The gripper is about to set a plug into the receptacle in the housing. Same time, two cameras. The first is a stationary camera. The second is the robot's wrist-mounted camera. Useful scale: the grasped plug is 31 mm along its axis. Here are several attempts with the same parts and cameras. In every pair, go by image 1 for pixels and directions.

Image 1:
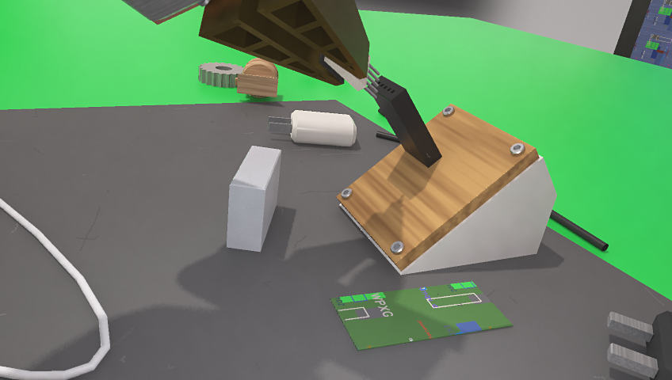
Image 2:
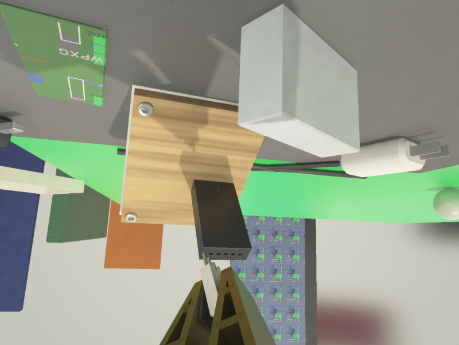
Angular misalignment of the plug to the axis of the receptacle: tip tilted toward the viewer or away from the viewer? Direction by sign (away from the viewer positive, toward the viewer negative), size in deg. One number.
3
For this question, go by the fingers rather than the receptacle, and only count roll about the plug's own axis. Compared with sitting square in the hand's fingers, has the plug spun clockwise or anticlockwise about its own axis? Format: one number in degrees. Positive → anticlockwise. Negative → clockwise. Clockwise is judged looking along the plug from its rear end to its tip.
3
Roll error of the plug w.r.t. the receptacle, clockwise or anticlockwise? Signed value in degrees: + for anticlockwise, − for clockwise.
-43

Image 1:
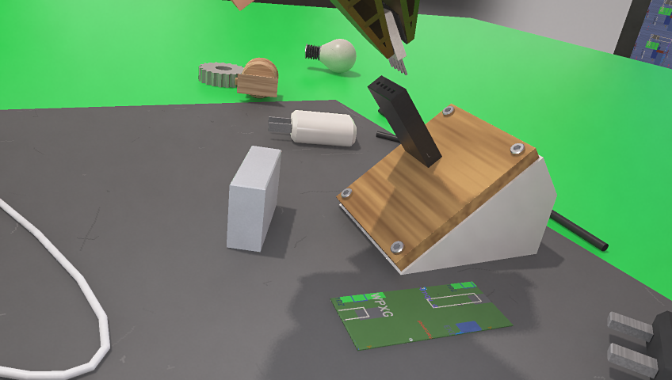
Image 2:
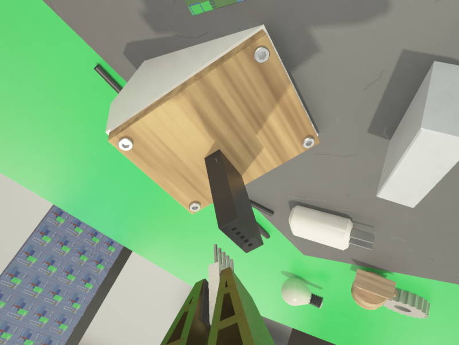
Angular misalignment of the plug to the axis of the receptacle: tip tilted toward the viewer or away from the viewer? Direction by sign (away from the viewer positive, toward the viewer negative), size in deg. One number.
-3
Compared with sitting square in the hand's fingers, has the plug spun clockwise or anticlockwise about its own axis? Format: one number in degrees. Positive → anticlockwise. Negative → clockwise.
0
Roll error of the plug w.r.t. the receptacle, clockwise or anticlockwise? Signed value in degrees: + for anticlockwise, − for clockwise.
-2
